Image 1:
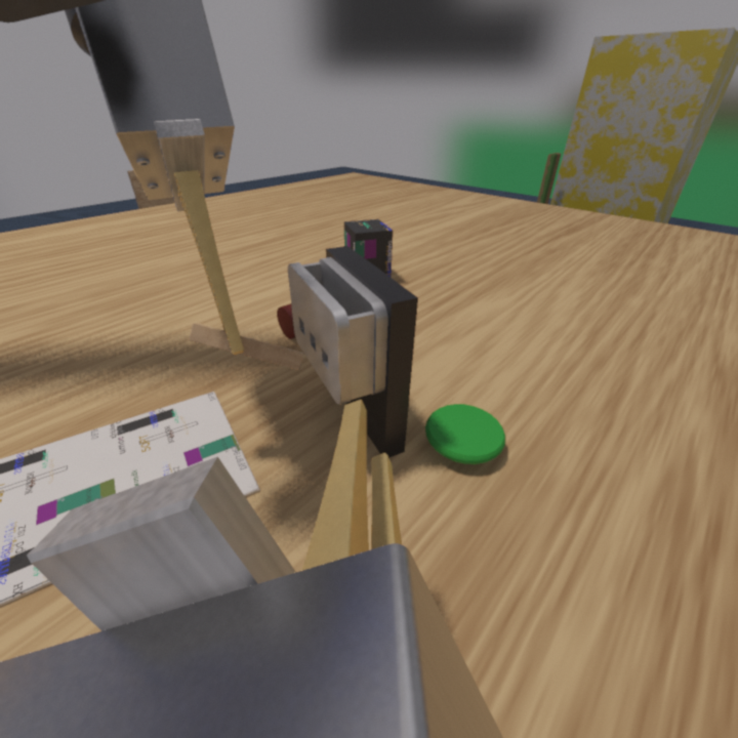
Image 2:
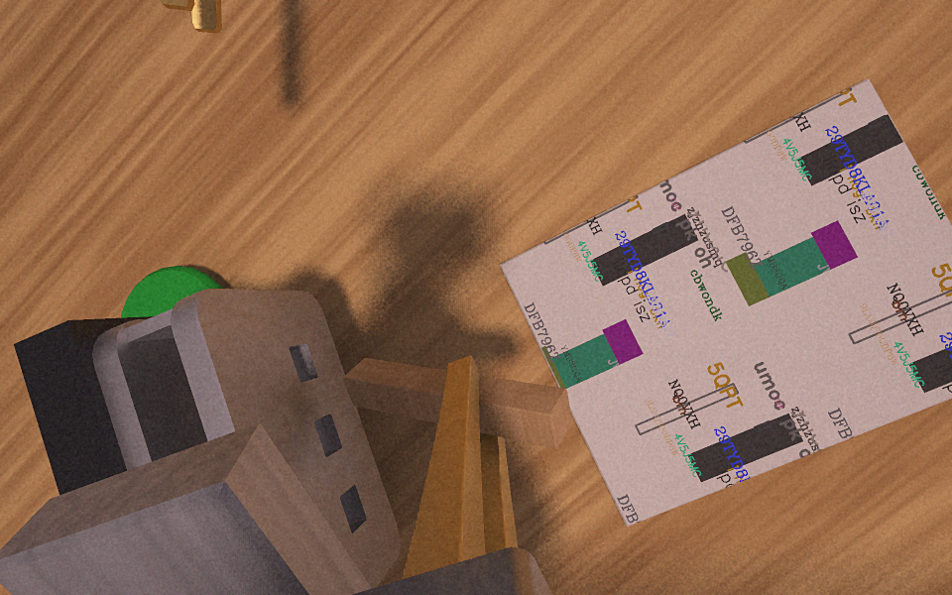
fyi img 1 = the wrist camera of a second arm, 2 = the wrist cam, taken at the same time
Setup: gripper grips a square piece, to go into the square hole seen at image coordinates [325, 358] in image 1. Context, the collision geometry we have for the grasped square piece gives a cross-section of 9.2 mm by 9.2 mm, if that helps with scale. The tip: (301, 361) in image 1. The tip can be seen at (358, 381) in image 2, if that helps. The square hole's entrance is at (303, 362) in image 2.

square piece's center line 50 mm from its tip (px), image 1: (207, 335)
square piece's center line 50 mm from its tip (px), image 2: (530, 412)
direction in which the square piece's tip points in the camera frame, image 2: [-0.85, -0.06, 0.52]
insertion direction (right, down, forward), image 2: [-0.92, 0.35, 0.18]
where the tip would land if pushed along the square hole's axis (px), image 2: (323, 393)
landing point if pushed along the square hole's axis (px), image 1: (319, 357)

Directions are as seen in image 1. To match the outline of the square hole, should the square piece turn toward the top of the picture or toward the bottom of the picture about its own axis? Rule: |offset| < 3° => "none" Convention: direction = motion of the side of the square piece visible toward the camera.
down

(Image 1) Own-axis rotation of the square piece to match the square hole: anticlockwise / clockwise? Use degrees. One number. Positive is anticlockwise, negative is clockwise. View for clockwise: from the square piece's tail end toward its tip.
-25.3

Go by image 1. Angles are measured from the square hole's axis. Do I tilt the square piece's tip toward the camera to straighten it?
No.

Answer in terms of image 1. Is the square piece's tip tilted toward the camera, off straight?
Yes.

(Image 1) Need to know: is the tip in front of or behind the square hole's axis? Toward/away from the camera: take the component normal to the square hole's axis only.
behind

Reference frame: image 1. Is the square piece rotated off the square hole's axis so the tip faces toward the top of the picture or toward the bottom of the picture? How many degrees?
down, 30.1°
